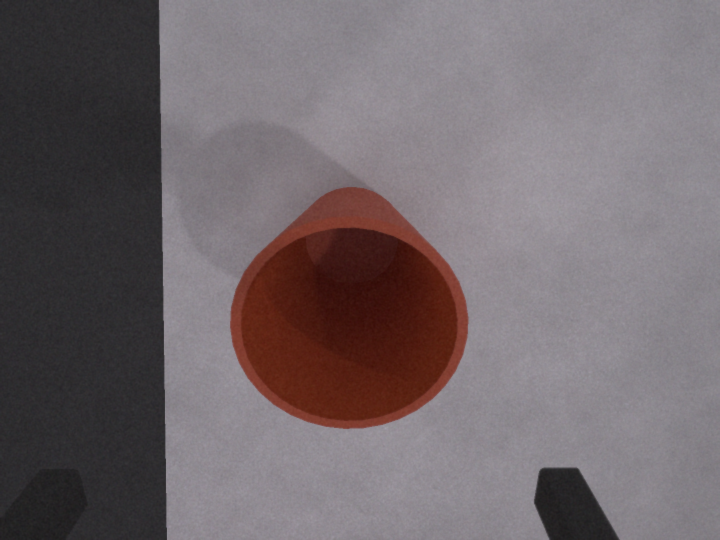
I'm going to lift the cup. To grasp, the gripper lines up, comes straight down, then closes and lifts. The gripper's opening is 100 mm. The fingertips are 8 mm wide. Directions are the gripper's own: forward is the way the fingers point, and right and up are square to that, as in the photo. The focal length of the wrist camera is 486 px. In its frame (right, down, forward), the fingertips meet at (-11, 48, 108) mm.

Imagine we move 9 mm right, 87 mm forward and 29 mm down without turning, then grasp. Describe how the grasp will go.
A finger catches its edge, and pushes it aside.

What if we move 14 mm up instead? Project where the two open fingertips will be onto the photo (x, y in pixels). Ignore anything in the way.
(71, 437) and (544, 436)

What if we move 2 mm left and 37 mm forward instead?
(143, 388) and (485, 388)
